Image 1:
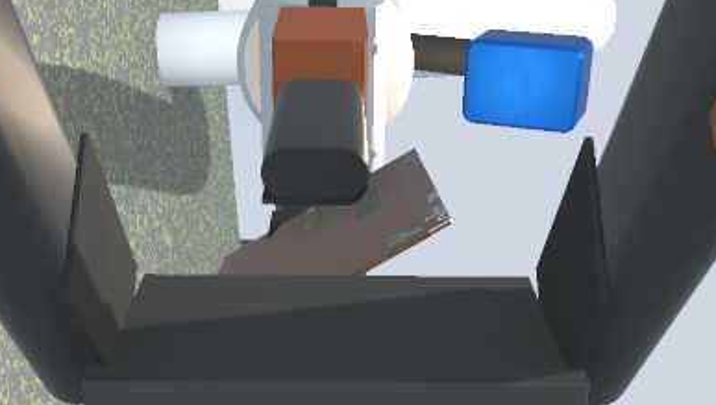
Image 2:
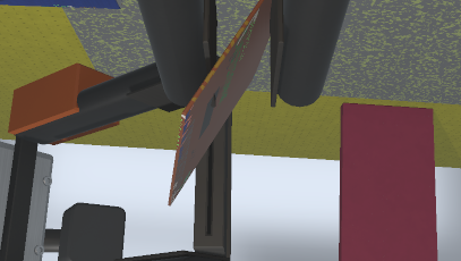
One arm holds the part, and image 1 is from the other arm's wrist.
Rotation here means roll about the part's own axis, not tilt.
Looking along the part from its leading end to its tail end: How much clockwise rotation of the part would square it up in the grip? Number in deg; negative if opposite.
30
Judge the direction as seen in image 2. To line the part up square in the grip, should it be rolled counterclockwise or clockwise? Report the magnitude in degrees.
counterclockwise, 30 deg
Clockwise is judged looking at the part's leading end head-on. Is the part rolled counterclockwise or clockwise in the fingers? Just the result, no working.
counterclockwise
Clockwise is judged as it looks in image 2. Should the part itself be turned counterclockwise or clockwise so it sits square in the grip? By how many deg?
counterclockwise, 30 deg
